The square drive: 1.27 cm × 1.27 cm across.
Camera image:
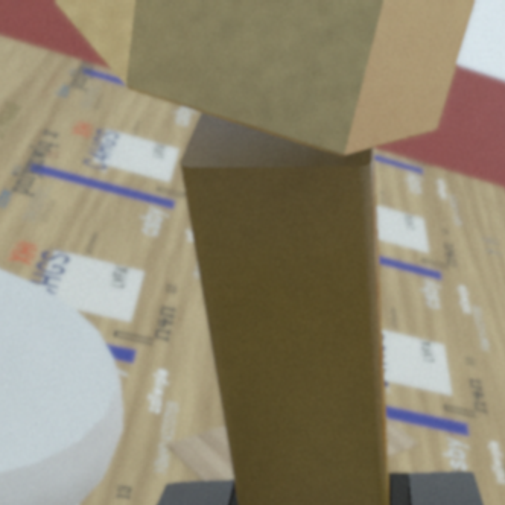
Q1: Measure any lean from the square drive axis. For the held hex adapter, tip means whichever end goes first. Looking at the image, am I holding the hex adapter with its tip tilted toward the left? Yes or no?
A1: Yes

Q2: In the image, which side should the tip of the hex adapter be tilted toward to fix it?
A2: Right

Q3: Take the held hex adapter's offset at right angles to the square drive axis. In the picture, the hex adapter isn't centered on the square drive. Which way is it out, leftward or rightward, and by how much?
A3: Leftward, 1.4 mm
